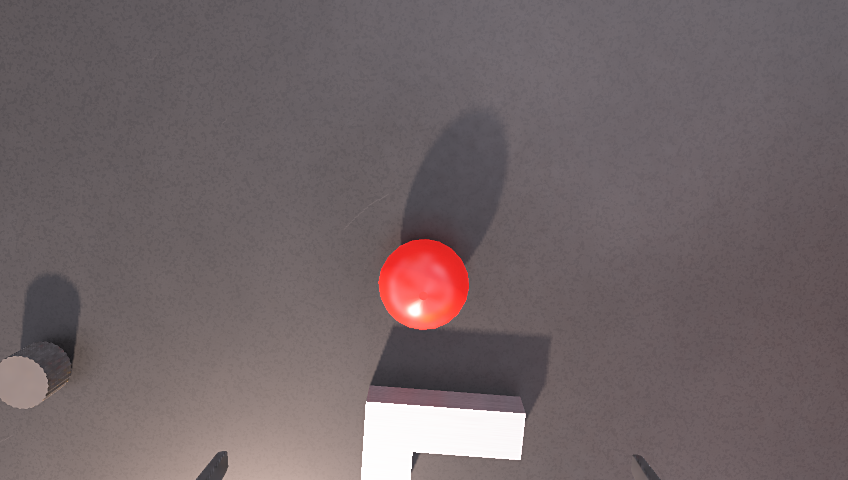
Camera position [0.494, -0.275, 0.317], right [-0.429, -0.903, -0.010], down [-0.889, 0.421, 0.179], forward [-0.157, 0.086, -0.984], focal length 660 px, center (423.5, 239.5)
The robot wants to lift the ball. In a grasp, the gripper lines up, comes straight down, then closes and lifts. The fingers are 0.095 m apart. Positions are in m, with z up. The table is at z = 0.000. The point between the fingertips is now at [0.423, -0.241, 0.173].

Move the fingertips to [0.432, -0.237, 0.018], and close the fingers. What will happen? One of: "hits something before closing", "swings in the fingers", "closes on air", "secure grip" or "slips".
secure grip

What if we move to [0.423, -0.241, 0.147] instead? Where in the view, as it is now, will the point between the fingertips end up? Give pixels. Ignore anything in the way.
[428, 412]

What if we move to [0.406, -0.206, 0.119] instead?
[354, 462]

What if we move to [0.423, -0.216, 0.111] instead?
[362, 394]

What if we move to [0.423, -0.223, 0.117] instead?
[380, 392]
